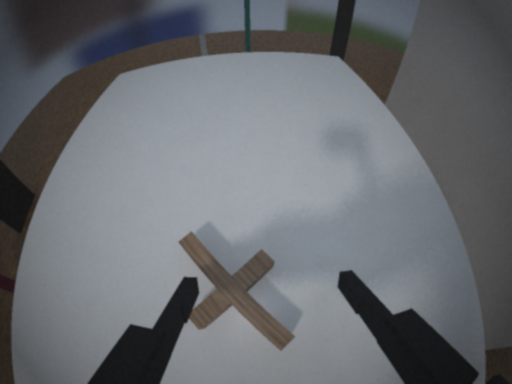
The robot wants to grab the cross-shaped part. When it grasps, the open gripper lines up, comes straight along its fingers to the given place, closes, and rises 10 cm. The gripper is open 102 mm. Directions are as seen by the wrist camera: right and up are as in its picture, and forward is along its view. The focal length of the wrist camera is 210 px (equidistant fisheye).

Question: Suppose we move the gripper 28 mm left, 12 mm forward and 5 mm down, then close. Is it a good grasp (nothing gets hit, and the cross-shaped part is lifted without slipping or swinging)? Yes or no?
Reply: Yes
